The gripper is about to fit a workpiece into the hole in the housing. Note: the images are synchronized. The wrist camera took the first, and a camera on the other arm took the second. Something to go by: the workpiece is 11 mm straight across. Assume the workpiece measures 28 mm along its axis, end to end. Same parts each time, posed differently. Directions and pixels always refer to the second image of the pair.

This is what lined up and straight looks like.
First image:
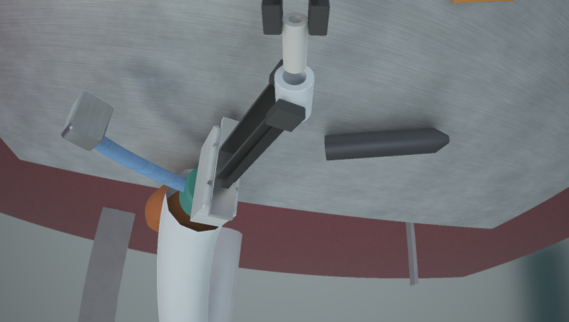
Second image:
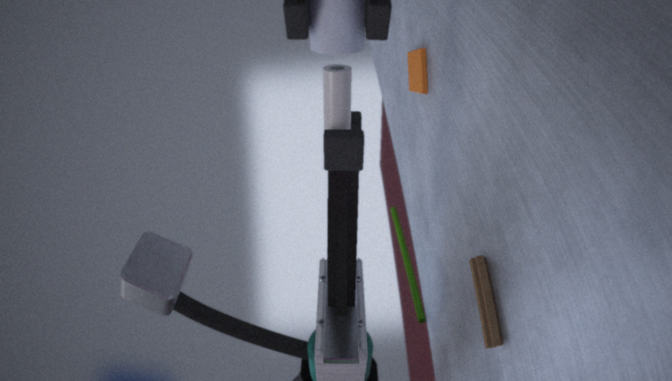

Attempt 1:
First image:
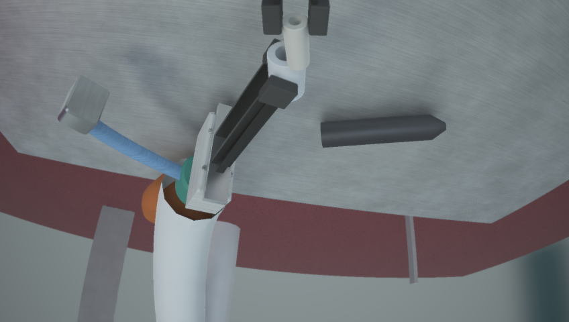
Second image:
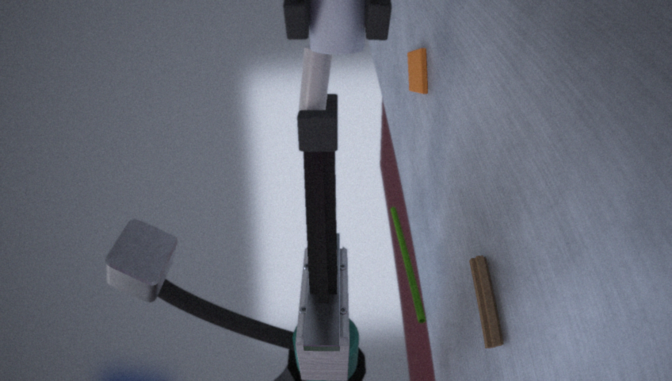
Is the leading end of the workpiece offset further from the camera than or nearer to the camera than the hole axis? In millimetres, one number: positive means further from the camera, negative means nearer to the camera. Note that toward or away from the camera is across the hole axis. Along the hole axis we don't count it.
6

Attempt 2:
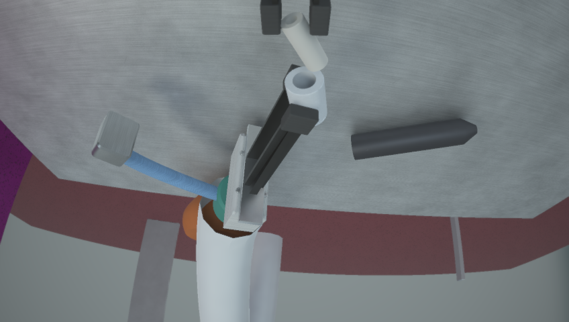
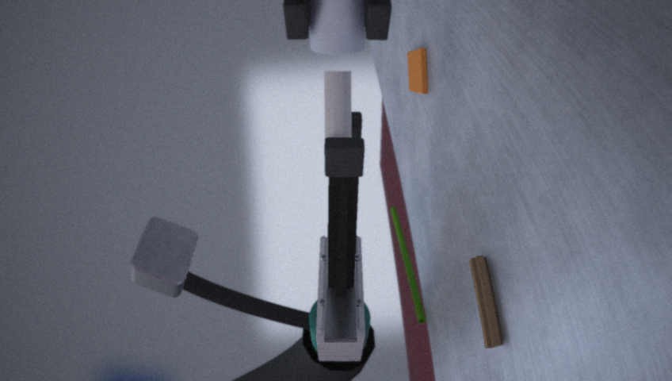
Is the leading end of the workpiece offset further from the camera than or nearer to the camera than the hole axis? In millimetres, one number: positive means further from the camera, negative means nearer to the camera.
8

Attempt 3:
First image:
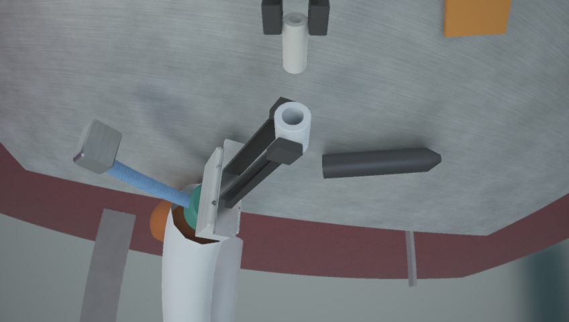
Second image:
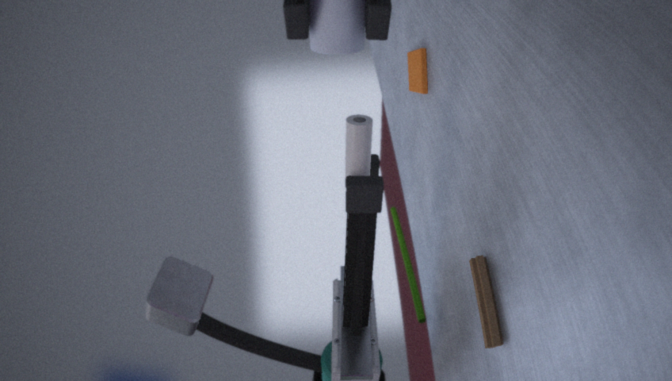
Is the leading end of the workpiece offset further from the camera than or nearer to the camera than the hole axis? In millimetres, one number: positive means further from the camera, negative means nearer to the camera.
1

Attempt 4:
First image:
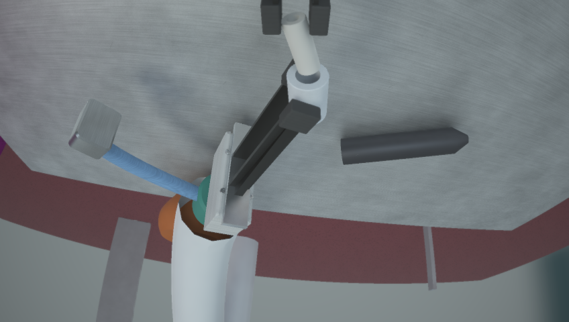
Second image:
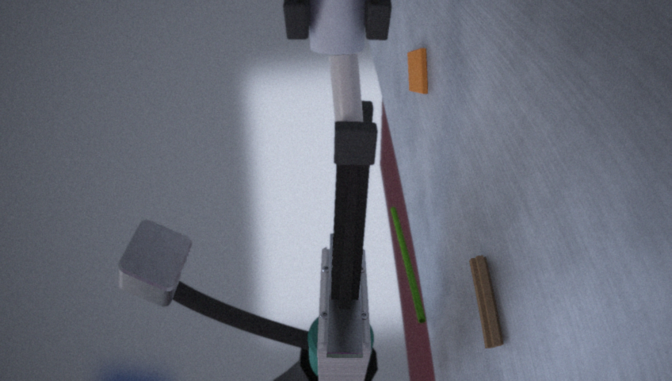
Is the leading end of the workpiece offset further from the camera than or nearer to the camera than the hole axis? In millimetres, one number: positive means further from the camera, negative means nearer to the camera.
1

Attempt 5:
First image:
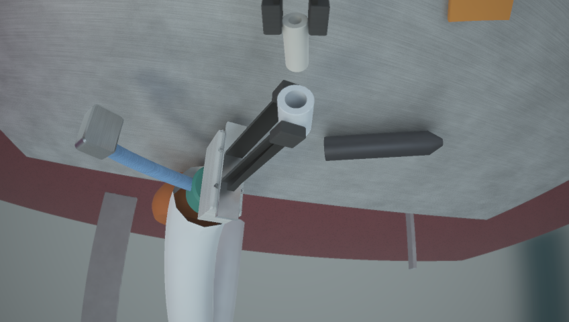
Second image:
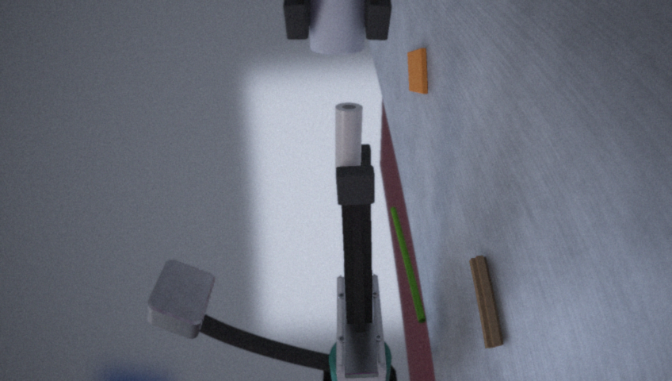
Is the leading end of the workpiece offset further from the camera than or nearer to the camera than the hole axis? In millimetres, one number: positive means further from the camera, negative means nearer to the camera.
0
